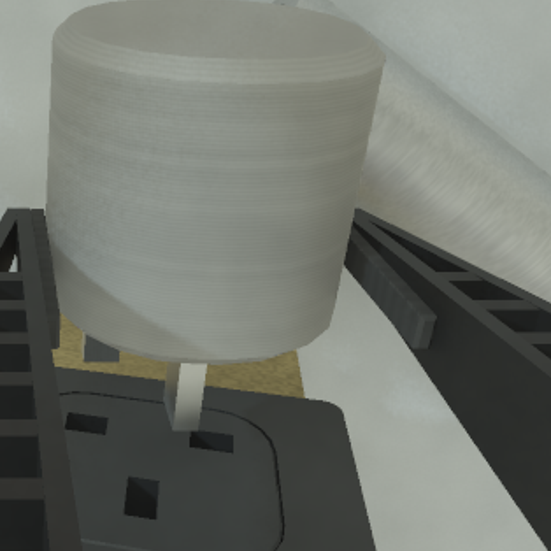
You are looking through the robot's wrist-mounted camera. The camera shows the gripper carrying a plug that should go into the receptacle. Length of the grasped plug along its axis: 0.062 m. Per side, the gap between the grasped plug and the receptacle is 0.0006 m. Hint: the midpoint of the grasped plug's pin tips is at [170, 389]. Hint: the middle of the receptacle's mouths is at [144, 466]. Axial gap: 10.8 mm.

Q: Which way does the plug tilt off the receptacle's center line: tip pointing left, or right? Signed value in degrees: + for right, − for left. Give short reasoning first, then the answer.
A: Tip at [170, 389]
50 mm back along its center line: [203, 106]
If it were straight, that would be at [201, 105]
The difference has a component of 2.9 px right
At about 7.04 px/mm, that's 2.9 / 7.04 = 0.4 mm
Its rear end leans asin(0.4 / 50) = 0° that way
Answer: 0
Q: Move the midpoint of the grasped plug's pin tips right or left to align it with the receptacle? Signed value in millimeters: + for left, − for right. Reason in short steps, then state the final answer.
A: Tip at [170, 389], receptacle at [144, 466]
Gap along the axis ≈ 10.8 mm
Pushed straight in, it lands at [165, 441]
Its miss has a component of 18.1 px right
Scale that way ≈ 5.97 px/mm
Offset = 18.1 / 5.97 = 3.0 mm
Answer: +3.0
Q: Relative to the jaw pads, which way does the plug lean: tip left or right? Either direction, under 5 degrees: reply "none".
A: none
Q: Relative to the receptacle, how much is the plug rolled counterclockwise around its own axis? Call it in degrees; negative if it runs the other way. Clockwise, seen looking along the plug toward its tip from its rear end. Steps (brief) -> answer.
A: Across its tip, its midline runs from [87, 389] to [253, 390]
Matched to the receptacle, that would run from [88, 378] to [257, 401]
So it's rolled about 13° counterclockwise
Answer: +13
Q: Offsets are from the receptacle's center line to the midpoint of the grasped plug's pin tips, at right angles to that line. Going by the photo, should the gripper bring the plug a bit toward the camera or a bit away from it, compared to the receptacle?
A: A bit toward the camera, 7.7 mm.
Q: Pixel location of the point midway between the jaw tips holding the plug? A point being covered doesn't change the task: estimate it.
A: [182, 221]
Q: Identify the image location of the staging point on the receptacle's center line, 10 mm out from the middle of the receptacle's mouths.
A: [149, 418]
